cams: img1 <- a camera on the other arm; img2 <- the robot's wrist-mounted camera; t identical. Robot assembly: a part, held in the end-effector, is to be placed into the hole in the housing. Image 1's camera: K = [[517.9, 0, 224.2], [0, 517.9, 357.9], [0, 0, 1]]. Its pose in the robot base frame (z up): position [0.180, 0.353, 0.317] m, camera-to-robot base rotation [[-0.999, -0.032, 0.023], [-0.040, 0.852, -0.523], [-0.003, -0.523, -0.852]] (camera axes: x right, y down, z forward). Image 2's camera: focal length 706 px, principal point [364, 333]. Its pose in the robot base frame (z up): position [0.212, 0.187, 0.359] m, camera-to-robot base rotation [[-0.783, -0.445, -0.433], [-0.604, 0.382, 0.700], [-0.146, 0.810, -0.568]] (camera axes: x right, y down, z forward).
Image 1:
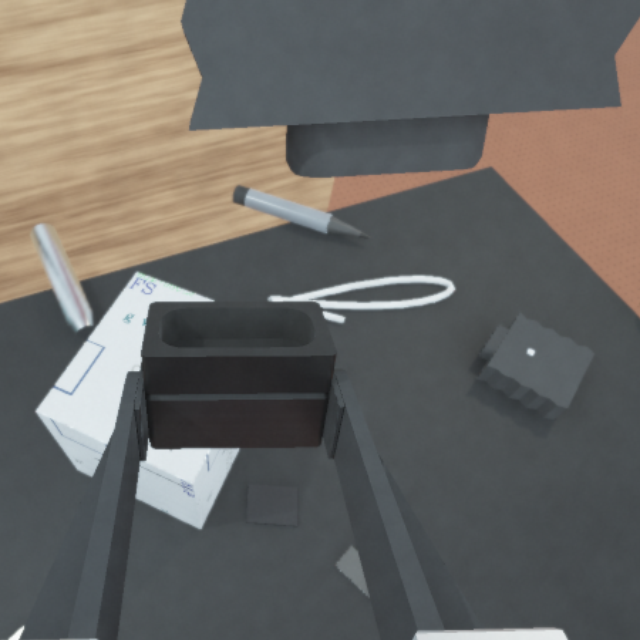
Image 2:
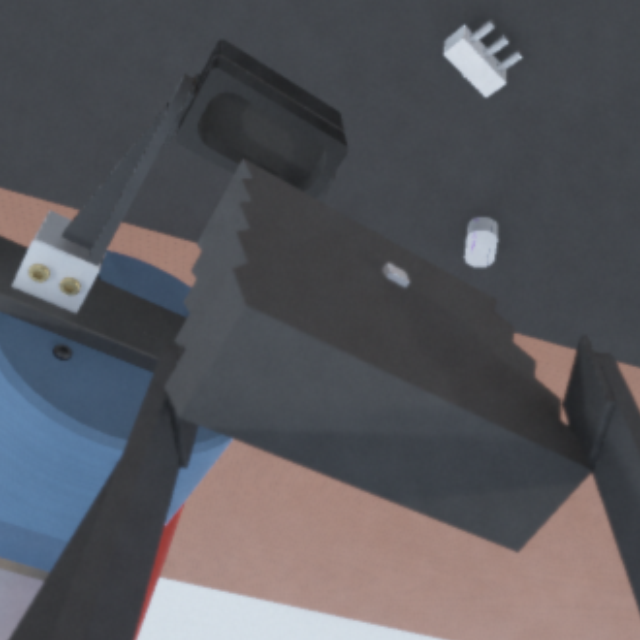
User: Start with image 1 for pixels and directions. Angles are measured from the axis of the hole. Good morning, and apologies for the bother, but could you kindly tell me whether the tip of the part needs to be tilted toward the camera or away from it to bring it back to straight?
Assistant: Away
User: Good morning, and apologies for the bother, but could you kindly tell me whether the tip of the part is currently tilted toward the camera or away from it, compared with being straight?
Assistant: Toward
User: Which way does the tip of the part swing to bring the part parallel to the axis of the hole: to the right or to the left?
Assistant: Left
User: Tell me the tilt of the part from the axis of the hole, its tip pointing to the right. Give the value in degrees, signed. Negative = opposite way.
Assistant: 5
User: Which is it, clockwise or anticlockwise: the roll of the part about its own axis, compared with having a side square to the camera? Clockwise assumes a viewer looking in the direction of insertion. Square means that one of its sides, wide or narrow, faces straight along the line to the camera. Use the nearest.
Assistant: Anticlockwise
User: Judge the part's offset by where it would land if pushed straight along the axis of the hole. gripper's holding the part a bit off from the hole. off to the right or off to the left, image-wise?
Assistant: to the right
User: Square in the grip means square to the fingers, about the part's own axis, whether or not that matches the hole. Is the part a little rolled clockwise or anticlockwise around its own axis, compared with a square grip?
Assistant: Clockwise
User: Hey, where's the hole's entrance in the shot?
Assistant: [237, 326]
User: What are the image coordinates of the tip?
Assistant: [379, 167]
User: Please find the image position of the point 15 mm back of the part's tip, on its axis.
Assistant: [389, 55]
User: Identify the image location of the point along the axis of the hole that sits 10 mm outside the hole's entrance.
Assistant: [238, 279]
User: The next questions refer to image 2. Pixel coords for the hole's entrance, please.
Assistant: [263, 145]
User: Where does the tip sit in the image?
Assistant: [350, 258]
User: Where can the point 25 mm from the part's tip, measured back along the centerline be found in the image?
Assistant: [365, 314]
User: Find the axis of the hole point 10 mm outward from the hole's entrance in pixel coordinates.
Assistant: [262, 163]
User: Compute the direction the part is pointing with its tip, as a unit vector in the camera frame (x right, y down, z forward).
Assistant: [-0.12, -0.48, 0.87]
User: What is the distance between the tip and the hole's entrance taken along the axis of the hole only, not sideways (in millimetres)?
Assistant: 29.8
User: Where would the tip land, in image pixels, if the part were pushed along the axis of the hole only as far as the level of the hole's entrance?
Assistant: [339, 194]
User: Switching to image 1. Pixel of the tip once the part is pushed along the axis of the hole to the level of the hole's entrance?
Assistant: [350, 329]
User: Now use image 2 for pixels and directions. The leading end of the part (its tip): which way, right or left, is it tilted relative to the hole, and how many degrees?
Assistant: Left, 2°
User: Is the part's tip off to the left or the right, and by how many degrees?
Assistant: The left, 2°
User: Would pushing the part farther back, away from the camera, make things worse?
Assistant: Yes
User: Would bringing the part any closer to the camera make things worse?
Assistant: No
